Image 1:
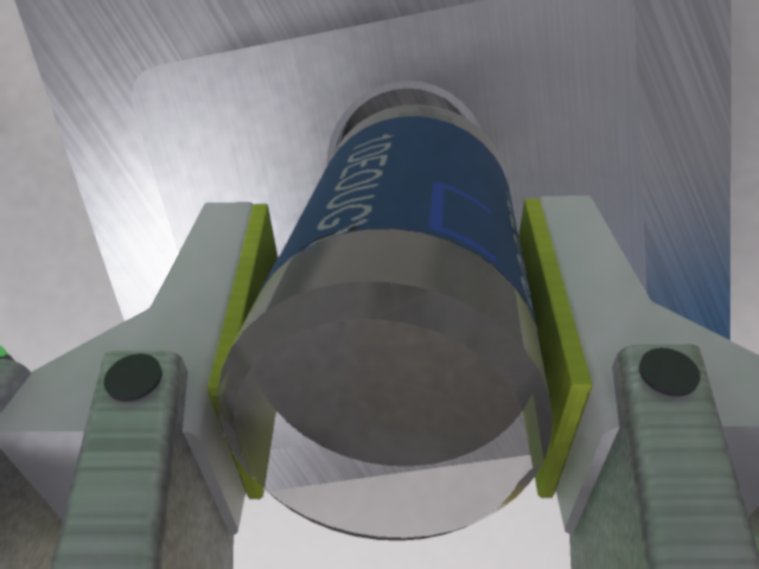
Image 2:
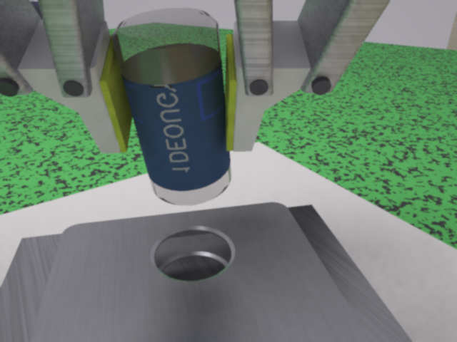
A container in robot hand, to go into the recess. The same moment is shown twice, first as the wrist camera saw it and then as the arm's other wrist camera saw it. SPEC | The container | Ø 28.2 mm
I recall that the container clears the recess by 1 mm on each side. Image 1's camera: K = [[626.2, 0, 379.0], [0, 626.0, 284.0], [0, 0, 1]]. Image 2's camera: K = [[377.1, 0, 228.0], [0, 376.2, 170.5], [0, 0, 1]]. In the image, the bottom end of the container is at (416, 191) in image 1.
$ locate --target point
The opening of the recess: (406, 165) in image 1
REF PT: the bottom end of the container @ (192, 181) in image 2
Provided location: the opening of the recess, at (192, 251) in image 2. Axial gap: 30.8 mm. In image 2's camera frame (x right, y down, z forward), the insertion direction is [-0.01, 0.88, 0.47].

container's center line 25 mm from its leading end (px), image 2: (181, 121)
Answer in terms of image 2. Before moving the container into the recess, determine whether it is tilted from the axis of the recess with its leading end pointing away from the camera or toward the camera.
away
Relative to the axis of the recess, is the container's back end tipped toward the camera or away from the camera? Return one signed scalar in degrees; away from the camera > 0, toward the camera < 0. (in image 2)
-10.1
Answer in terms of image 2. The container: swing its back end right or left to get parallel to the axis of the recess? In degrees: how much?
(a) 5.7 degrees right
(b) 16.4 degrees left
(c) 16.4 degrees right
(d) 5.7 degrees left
a
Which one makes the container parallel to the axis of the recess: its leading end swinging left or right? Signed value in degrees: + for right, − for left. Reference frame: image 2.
-5.7
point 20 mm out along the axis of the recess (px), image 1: (408, 183)
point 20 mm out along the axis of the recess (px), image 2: (190, 208)
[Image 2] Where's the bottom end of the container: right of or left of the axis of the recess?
right
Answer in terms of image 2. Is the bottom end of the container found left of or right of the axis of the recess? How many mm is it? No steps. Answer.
right, 1.0 mm
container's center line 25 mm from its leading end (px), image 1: (404, 266)
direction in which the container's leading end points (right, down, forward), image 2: [0.07, 0.78, 0.63]
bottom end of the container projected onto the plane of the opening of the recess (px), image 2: (195, 249)
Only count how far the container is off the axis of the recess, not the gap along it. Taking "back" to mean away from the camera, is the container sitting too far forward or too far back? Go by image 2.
too far back
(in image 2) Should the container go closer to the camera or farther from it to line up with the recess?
Closer
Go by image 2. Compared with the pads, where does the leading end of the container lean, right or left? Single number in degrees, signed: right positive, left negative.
5.2
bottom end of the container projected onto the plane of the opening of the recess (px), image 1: (411, 161)
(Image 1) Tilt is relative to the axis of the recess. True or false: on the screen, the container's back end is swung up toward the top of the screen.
False
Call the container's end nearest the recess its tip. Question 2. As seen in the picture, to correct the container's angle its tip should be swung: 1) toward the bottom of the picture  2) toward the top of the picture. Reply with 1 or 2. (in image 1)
1
